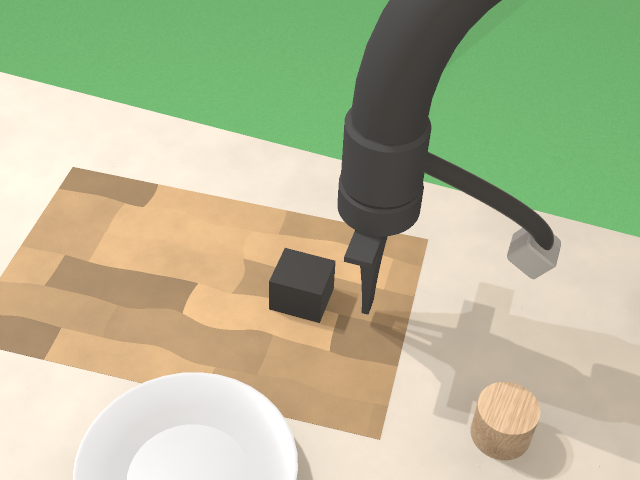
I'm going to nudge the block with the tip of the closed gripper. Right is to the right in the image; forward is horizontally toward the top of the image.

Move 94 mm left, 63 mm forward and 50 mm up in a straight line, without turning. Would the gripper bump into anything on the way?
Yes
